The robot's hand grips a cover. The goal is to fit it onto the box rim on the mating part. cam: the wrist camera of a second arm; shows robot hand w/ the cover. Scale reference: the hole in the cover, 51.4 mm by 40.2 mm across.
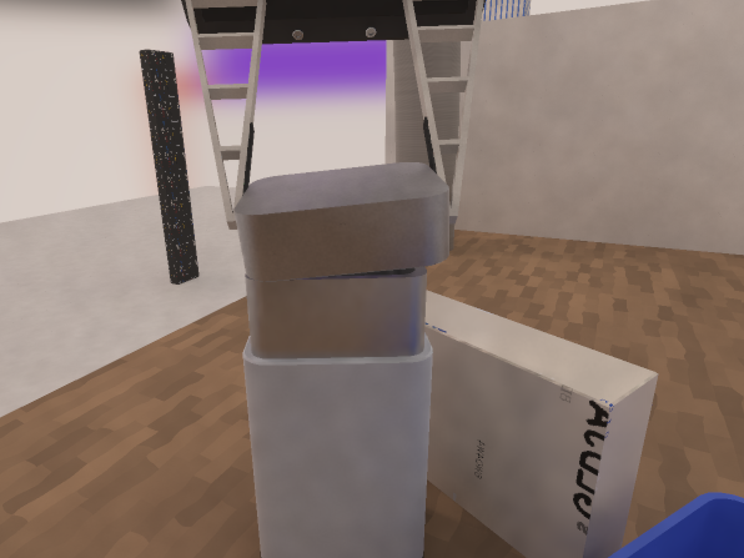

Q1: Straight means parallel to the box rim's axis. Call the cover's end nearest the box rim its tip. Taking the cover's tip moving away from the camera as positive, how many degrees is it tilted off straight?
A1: 6°

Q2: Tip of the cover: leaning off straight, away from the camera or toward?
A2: Away

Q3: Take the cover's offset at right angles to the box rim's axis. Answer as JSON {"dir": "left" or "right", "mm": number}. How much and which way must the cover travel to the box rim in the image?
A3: {"dir": "left", "mm": 3.0}

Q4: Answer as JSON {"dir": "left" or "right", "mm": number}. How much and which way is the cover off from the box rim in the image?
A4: {"dir": "right", "mm": 3.0}

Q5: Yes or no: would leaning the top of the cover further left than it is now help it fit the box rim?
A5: no
